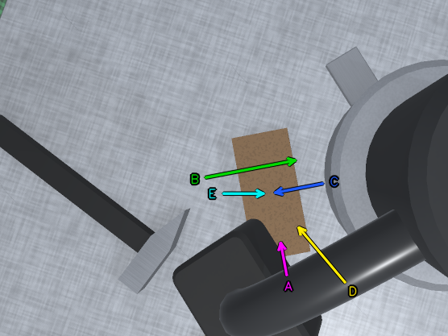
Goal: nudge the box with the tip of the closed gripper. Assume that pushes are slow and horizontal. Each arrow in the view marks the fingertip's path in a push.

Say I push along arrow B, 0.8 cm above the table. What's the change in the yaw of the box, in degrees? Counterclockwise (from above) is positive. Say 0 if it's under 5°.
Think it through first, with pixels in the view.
The push goes from (205, 177) to (294, 160).
In the view, it goes mostly right.
The center of mass is at (271, 193).
The push's line passes above the center of mass.
Pushing right, above the center of mass, turns it clockwise.
Answer: -50
